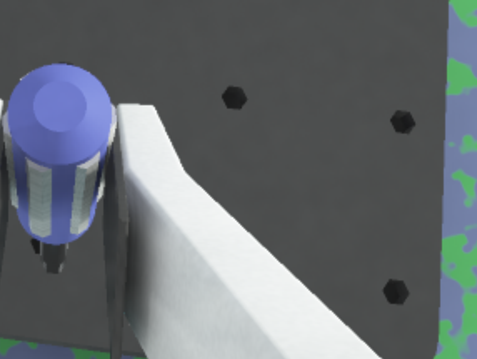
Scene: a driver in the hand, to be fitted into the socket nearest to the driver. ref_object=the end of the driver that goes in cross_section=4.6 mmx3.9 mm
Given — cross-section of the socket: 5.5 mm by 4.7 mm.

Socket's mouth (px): (43, 242)
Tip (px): (53, 263)
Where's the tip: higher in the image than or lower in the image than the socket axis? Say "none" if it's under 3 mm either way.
Lower
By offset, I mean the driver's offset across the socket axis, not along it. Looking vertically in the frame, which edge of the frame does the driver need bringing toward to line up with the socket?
The top edge
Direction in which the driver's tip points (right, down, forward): [0.02, 0.33, 0.94]
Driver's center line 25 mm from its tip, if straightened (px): (67, 245)
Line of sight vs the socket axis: 9 degrees
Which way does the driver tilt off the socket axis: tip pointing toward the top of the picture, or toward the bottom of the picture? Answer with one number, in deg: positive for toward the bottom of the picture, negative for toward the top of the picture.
3
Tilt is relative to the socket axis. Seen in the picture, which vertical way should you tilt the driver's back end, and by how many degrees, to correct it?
Down, 3°
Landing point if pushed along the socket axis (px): (48, 268)
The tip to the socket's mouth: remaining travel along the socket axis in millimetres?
Unclear from nearly end-on: roughly 0 to 25 mm. A look from the side would help.
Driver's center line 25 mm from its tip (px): (54, 237)
